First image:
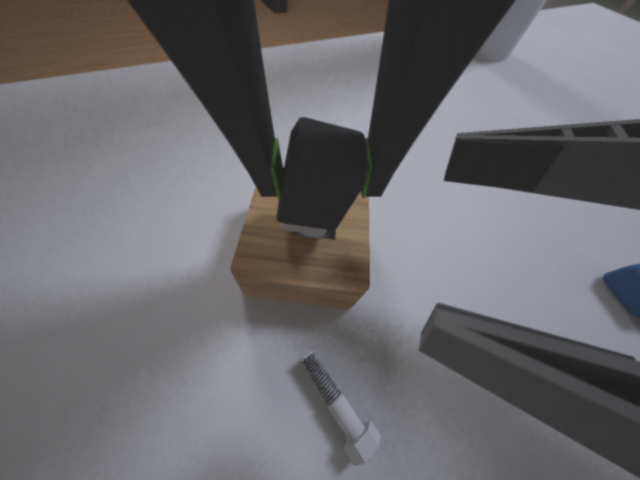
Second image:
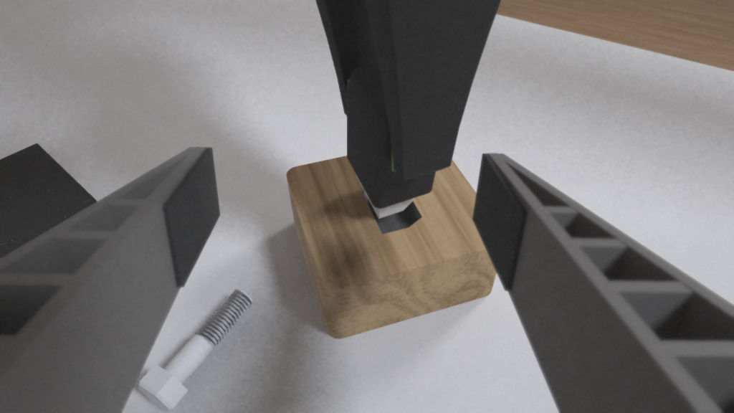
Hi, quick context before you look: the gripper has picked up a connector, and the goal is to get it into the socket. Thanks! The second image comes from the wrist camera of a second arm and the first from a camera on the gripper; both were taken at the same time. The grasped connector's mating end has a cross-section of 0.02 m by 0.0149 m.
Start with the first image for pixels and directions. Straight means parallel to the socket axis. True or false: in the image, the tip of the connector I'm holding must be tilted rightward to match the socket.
True
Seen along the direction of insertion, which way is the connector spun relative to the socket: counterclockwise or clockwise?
It's spun counterclockwise.
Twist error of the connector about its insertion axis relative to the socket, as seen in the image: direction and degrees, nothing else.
counterclockwise 5°
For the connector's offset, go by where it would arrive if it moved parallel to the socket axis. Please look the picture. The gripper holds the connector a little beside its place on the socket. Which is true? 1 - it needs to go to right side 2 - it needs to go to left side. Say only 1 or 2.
1
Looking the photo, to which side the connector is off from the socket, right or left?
Left
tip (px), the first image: [303, 219]
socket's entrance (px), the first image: [315, 223]
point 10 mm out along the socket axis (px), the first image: [317, 211]
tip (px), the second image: [386, 191]
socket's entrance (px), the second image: [393, 208]
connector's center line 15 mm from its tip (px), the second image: [389, 161]
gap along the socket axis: 0.29 cm
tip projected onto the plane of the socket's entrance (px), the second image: [386, 197]
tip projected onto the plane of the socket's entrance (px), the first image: [303, 222]
